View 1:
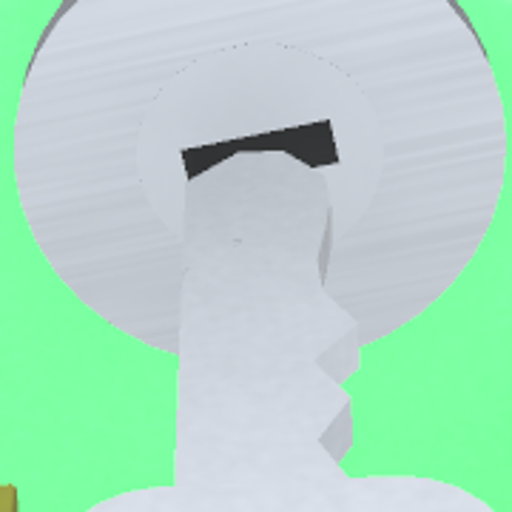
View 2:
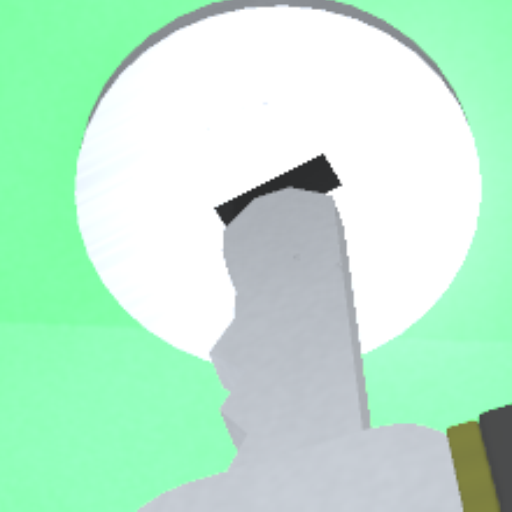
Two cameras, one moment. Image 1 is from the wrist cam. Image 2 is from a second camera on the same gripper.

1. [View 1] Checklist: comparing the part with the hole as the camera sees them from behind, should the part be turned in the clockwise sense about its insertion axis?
No
